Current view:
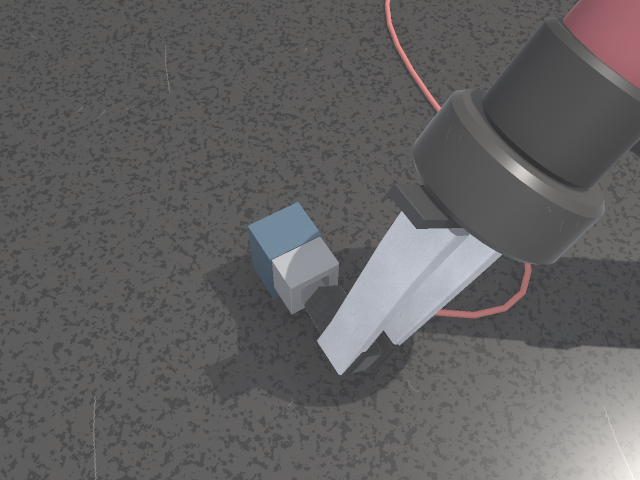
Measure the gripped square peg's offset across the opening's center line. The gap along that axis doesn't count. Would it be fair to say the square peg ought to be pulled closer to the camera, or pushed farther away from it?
pulled
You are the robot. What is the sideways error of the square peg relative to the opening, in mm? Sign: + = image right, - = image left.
+1.6 mm
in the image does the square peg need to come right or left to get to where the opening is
left
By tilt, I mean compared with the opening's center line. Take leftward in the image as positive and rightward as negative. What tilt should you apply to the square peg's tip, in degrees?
3°
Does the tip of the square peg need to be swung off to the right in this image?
No.
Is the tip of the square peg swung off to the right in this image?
Yes.
